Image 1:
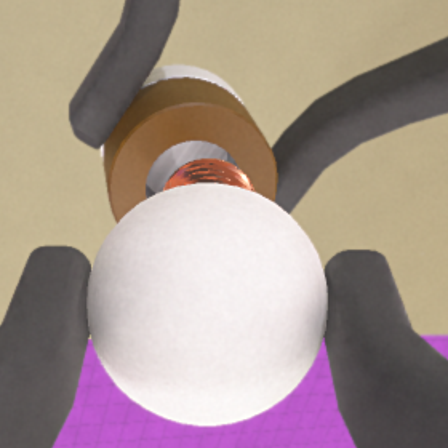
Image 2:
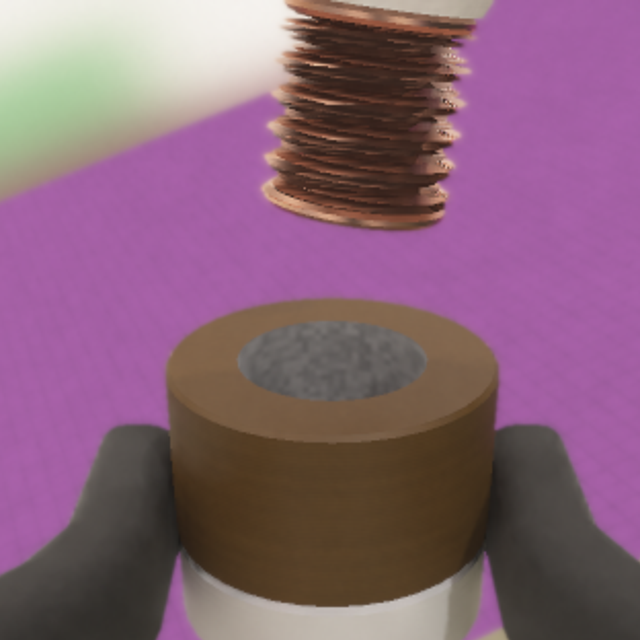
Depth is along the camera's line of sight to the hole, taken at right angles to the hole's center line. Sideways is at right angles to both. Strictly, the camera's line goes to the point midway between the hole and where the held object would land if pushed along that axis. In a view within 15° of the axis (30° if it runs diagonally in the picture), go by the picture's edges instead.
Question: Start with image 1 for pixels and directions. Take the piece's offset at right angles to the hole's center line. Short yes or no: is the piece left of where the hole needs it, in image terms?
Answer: No
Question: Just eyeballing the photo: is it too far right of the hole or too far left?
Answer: It's too far right.
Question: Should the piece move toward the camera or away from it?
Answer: away
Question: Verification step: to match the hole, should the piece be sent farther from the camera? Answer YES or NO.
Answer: YES
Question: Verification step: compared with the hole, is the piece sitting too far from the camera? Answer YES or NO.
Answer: NO
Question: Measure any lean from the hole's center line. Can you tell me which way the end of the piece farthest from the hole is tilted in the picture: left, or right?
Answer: Left
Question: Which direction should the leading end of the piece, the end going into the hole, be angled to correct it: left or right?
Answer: left
